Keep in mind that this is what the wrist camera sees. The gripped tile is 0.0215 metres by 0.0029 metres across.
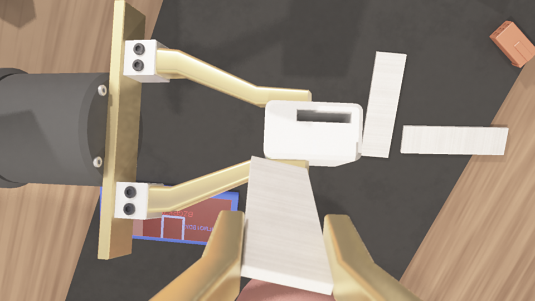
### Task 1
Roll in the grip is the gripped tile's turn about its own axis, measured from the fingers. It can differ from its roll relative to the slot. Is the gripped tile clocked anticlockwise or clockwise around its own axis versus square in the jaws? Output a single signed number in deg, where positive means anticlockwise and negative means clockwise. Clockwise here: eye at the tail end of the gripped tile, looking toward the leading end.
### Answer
-11.5
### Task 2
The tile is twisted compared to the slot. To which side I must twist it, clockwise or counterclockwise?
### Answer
Counterclockwise
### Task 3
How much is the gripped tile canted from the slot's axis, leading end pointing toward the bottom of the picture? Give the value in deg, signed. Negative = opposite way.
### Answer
-21.3
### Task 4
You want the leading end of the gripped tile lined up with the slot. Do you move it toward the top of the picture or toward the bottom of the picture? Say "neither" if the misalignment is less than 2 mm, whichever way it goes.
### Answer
Up
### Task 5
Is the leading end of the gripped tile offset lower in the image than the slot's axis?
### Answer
Yes
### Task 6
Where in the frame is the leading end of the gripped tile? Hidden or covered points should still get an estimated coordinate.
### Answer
(278, 165)
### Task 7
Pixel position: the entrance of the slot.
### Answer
(324, 116)
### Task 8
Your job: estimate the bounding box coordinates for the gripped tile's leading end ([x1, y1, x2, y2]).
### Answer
[250, 155, 306, 175]
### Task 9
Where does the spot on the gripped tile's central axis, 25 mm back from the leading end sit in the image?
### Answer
(280, 190)
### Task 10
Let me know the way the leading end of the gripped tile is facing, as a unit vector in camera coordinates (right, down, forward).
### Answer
[0.00, -0.30, 0.95]
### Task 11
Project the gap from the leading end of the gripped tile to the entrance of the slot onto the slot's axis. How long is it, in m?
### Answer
Can't tell exactly when looking along the axis: probably 0.0060 to 0.0290 m. A side view would settle it.
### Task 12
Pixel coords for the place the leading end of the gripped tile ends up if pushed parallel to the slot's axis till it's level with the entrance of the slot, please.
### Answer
(277, 167)
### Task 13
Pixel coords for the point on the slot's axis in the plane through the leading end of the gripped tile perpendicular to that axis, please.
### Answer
(331, 107)
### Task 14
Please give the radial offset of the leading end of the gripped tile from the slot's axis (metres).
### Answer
0.0299
